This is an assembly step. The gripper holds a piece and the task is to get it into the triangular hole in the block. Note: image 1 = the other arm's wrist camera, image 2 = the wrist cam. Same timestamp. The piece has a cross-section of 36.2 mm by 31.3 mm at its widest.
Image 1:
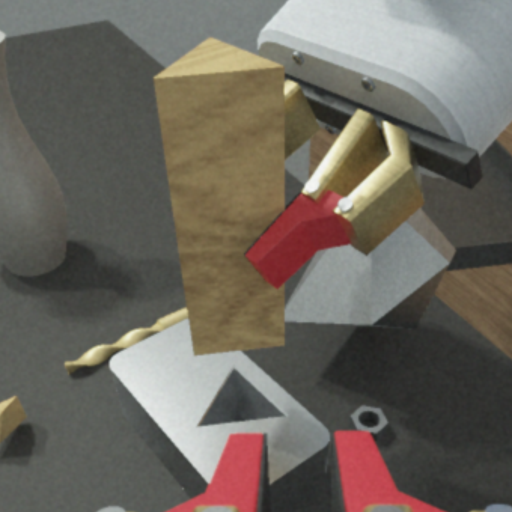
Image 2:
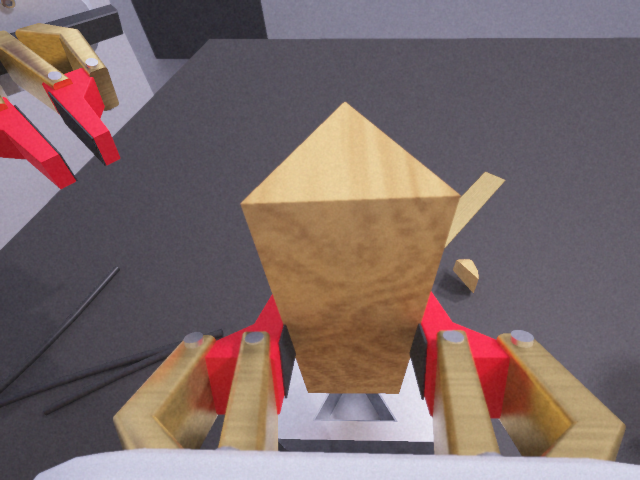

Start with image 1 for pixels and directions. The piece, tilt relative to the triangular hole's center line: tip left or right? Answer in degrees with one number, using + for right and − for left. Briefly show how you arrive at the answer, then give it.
Tip at (236, 333)
50 mm back along its center line: (228, 228)
If it were straight, that would be at (229, 228)
The difference has a component of 0.8 px left
At about 2.84 px/mm, that's 0.8 / 2.84 = 0.3 mm
Its tail end leans asin(0.3 / 50) = 0° that way
Answer: 0

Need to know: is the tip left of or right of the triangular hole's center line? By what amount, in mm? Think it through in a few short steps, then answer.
Tip at (236, 333), triangular hole at (239, 401)
Gap along the axis ≈ 41.9 mm
Pushed straight in, it lands at (240, 400)
Its miss has a component of 1.3 px right
Scale that way ≈ 2.19 px/mm
Offset = 1.3 / 2.19 = 0.6 mm
Answer: 0.6 mm right
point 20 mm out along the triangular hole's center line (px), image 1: (237, 370)
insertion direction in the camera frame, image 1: [0.04, 0.72, 0.69]
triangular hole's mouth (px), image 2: (353, 395)
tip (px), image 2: (352, 367)
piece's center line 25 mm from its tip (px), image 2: (351, 342)
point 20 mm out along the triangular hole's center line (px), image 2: (353, 382)
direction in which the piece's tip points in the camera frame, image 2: [0.08, 0.64, 0.77]
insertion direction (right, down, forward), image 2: [0.09, 0.64, 0.77]
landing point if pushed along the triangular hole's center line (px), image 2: (353, 396)
